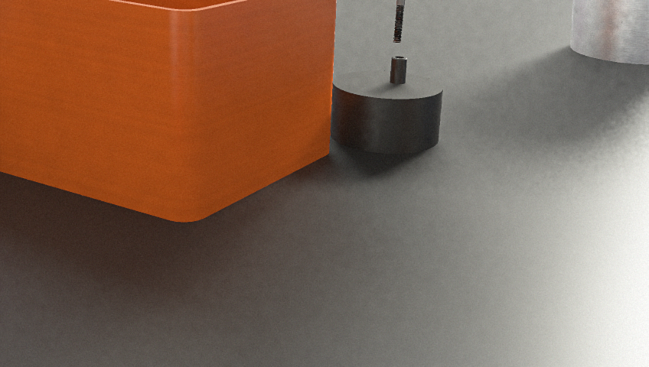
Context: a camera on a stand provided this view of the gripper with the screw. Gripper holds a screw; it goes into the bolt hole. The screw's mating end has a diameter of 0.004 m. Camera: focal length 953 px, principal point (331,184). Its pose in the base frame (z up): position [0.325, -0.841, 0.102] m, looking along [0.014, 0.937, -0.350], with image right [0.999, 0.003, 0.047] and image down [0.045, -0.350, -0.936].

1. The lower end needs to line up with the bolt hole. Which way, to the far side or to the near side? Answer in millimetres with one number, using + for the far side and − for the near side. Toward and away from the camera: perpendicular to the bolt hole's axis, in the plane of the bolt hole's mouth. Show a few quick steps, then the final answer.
Lower end at (397,42), bolt hole at (399,57)
Gap along the axis ≈ 7.6 mm
Pushed straight in, it lands at (395,58)
Its miss has a component of 1.4 px to the near side
Scale that way ≈ 0.47 px/mm
Offset = 1.4 / 0.47 = 3.0 mm
Answer: +3.0
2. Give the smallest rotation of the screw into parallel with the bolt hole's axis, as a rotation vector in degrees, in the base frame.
[15, -2, 0]
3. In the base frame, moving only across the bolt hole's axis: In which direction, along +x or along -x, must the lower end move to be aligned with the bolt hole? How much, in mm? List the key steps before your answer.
Move right ≈ 1.6 mm, along [1.00, -0.08, 0.00]
Move to the far side ≈ 3.0 mm, along [0.08, 1.00, 0.00]
x: 1.6 × 1.0 + 3.0 × 0.08 = 1.8 mm
Answer: +x, 1.8 mm
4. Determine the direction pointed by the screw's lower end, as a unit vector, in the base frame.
[-0.04, -0.26, -0.96]
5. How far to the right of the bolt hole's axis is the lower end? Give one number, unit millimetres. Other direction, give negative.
-1.6
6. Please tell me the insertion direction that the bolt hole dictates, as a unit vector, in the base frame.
[0.00, 0.00, -1.00]
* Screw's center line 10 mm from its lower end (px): (399,20)
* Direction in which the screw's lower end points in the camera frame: [-0.08, 0.99, 0.09]
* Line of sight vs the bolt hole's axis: 77°
